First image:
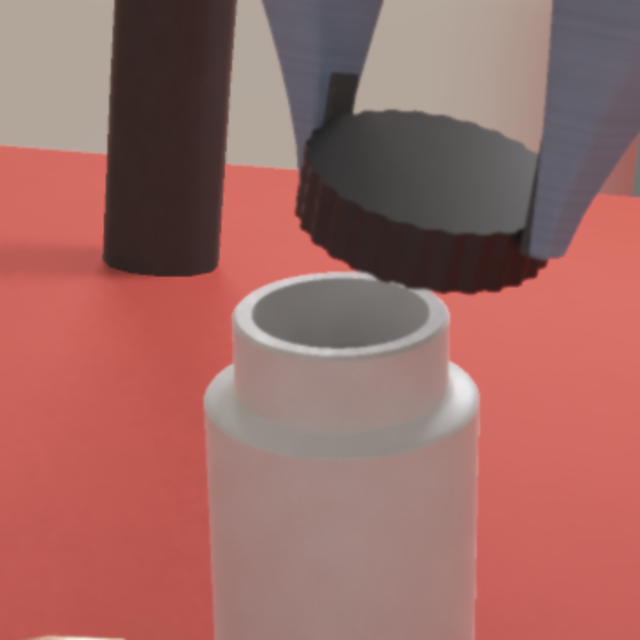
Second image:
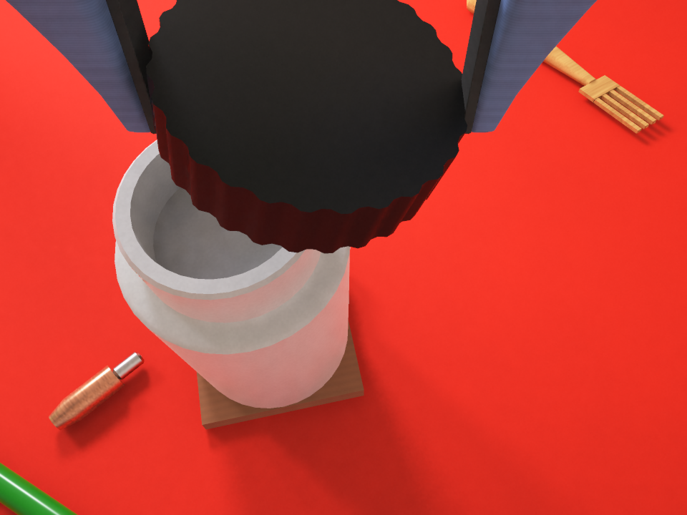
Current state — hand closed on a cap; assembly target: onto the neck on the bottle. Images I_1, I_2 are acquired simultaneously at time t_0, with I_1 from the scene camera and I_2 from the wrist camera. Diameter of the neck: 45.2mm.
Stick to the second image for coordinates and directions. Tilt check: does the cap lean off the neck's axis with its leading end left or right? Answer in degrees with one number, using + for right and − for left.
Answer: -12
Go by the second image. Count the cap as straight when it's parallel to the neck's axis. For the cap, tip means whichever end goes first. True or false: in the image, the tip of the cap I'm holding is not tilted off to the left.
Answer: False
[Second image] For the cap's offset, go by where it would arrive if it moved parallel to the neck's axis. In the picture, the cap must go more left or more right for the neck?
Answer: More left
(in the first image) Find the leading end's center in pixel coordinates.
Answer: [422, 227]
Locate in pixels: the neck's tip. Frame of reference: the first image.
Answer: [340, 311]
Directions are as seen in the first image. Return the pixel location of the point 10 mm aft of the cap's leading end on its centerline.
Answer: [432, 181]
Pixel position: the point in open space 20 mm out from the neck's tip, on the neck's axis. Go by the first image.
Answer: [339, 220]
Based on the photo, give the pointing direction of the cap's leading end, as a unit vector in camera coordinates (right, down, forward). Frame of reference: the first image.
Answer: [-0.16, 0.83, 0.53]
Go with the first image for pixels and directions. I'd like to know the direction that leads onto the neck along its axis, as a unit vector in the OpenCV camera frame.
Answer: [0.01, 0.90, 0.43]
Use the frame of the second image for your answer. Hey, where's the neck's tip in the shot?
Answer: [216, 199]
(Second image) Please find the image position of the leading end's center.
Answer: [304, 124]
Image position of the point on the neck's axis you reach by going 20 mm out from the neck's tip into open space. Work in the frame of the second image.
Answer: [193, 144]
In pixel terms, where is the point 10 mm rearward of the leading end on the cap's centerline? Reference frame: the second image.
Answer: [314, 85]
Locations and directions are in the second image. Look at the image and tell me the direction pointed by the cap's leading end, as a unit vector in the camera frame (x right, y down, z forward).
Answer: [-0.22, 0.42, 0.88]
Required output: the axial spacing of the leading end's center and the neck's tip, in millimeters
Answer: 23.2
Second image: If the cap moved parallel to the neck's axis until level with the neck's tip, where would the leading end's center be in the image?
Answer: [311, 191]
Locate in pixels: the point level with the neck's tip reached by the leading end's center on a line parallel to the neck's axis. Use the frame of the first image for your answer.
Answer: [422, 335]
